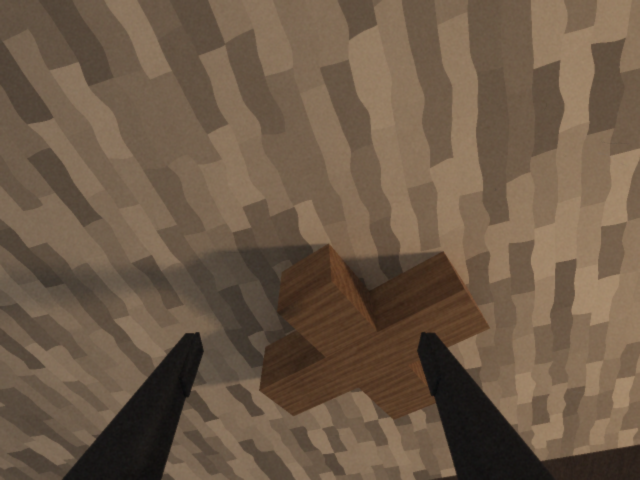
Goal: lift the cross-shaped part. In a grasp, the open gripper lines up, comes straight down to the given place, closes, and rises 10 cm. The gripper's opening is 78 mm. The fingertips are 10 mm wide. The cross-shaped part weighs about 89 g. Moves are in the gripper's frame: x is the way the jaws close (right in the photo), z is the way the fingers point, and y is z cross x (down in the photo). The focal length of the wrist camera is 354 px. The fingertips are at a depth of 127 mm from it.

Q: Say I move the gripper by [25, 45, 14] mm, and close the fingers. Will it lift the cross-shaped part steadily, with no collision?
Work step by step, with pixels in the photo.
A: Open fingertips: [280, 385] and [448, 384]
Their height above the table: 37 mm
Way in: clear.
Between the pads: nothing. They close 9 mm short of it.
Answer: No.
